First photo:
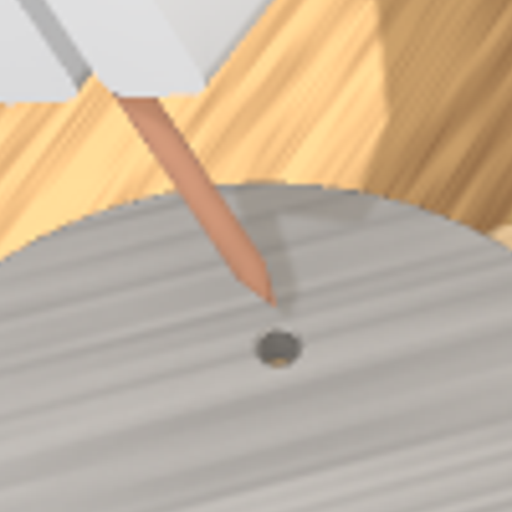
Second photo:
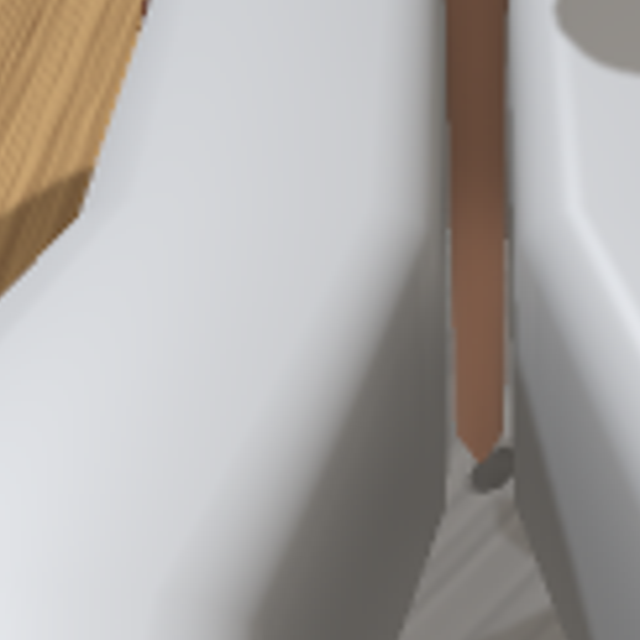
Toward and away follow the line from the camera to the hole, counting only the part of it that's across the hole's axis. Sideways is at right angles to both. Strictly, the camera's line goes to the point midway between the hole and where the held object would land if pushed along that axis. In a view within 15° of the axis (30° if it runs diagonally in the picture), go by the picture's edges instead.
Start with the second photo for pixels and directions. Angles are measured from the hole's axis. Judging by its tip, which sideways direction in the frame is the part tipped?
Left
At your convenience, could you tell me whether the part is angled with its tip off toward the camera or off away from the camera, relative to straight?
Away
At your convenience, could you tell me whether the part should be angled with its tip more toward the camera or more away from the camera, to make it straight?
Toward
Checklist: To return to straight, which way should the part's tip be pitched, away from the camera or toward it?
The tip should be pitched 26° toward the camera.
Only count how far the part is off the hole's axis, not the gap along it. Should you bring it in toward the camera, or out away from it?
Out away from it
